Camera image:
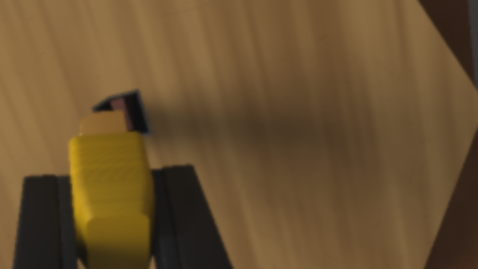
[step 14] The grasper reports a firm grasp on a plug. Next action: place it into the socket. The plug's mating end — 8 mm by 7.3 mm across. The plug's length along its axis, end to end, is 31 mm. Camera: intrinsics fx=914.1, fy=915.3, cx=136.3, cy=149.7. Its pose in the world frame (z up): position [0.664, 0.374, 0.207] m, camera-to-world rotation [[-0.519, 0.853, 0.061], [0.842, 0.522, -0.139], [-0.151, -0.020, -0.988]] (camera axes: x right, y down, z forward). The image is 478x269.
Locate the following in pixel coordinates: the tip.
[101, 131]

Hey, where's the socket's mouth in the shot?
[121, 117]

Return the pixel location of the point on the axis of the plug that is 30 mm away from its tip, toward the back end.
[117, 242]

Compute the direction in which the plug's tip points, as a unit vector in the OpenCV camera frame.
[-0.11, -0.54, 0.83]

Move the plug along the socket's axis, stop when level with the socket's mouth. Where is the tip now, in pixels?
[102, 123]

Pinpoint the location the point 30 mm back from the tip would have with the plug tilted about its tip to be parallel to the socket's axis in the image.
[95, 243]

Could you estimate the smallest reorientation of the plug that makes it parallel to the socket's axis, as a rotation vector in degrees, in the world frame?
[4, 2, -3]

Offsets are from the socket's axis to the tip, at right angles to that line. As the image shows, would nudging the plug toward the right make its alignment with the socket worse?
No

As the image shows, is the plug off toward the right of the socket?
No

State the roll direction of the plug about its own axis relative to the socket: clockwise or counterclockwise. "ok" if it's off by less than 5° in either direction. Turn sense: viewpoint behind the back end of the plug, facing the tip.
clockwise

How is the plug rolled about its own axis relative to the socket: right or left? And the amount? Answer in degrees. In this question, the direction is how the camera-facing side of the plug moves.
right, 15°

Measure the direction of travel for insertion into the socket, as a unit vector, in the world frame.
[-0.41, -0.40, -0.82]

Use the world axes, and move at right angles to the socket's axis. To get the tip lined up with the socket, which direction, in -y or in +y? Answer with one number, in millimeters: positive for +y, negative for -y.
2

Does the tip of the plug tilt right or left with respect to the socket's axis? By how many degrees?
left, 6°

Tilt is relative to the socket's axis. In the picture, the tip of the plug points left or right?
left

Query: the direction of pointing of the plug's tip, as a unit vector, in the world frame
[-0.35, -0.49, -0.80]

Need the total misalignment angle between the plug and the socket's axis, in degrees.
6°
